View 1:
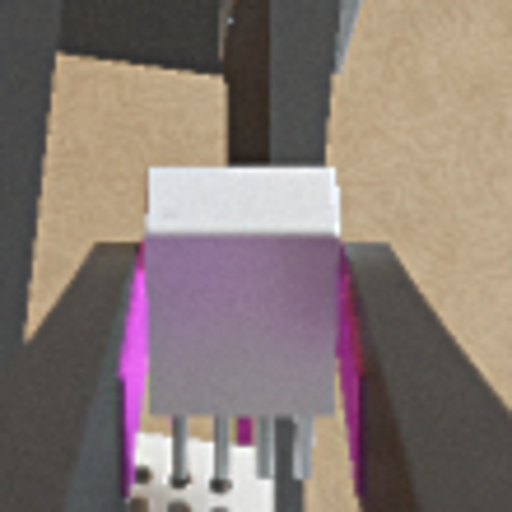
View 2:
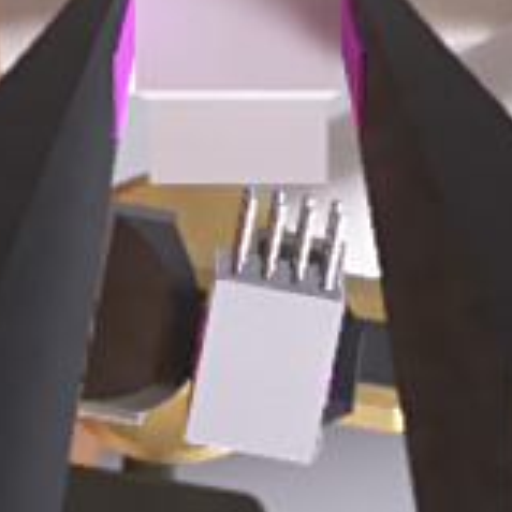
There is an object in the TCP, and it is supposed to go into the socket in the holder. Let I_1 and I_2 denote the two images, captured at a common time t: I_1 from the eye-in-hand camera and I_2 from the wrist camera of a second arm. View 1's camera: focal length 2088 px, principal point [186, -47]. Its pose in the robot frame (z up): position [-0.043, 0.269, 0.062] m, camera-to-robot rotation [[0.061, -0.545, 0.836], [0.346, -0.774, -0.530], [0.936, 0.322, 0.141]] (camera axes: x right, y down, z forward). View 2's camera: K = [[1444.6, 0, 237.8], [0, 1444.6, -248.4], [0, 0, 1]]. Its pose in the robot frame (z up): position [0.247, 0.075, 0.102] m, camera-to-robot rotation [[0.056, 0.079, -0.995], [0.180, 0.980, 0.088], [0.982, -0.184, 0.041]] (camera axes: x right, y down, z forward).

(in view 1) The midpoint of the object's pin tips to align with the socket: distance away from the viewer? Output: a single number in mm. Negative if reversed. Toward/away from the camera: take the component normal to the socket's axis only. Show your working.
View 1: tip at [242, 458], socket at [158, 492]
View 2: tip at [294, 199], socket at [238, 162]
Let g be the gap along the axis, d the offset away from view 1's camera, and s the offset to the right in view 1
s ≈ 6.2 mm
In view 1 it looks 4.4 mm out along the axis: 0.68 g + 0.74 d - 0.02 s = 4.4
In view 2 it looks 4.1 mm out along the axis: 0.94 g + 0.34 d - 0.07 s = 4.1
Solving: g = 3.9 mm, d = 2.5 mm
So: -2.5
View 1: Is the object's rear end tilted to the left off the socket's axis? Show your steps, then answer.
Tip at [242, 458]
20 mm back along its center line: [241, 285]
If it were straight, that would be at [288, 287]
The difference has a component of 46.2 px to the left
At about 12.47 px/mm, that's 46.2 / 12.47 = 3.7 mm
Its rear end leans asin(3.7 / 20) = 11° that way, so its tip points to the right
So: yes
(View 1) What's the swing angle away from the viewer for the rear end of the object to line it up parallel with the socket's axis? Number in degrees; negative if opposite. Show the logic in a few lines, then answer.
If it were straight, the object would be seen about 44° from end-on
It's seen about 42° from end-on
Its rear end leans 44 - 42 = 2° toward the viewer, so its tip points away from the viewer
So: 2
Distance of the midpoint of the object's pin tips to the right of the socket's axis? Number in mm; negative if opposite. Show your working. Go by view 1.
Tip at [242, 458], socket at [158, 492]
Gap along the axis ≈ 3.9 mm
Pushed straight in, it lands at [233, 489]
Its miss has a component of 72.4 px to the right
Scale that way ≈ 11.61 px/mm
Offset = 72.4 / 11.61 = 6.2 mm
So: 6.2
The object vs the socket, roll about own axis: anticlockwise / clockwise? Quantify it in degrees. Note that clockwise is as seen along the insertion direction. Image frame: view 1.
1° clockwise
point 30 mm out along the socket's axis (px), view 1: [221, 231]
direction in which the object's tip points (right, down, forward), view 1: [0.02, 0.83, 0.56]
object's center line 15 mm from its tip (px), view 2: [270, 321]
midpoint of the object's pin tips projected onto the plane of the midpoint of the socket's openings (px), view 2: [294, 167]
